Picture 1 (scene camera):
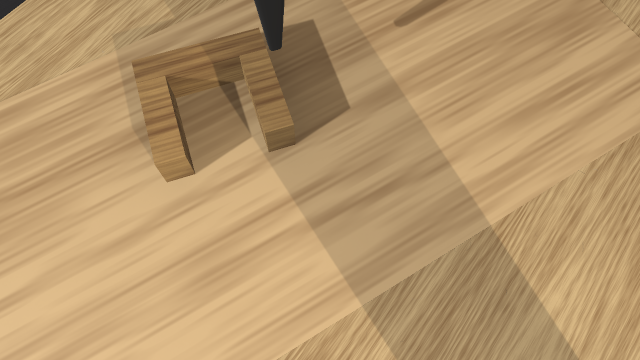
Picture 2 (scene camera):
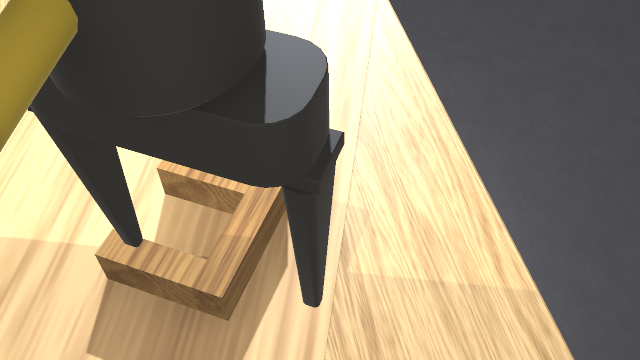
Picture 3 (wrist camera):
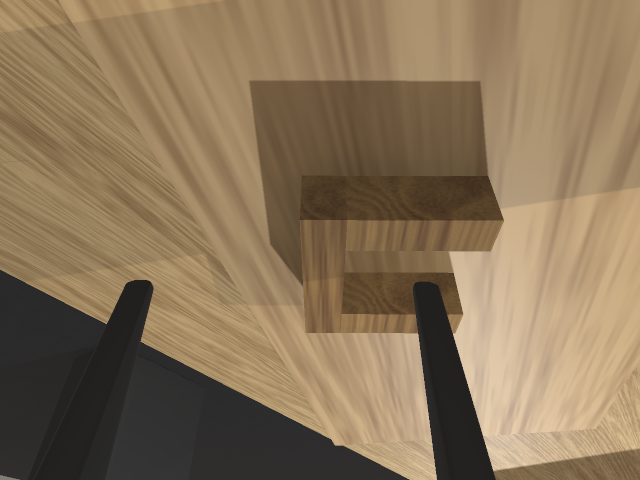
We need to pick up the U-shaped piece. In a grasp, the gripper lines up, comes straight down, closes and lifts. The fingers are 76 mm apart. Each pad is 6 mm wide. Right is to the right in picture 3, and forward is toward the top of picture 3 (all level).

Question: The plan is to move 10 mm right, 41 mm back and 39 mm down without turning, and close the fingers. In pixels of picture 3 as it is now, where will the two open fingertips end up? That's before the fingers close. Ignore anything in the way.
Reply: (228, 267) and (411, 268)

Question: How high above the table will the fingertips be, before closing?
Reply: 11 mm

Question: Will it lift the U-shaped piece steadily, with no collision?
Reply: Yes.

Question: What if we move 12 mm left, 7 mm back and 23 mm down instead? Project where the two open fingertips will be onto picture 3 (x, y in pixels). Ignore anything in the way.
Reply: (139, 241) and (366, 242)

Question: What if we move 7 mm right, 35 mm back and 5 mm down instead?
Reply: (204, 330) and (416, 332)
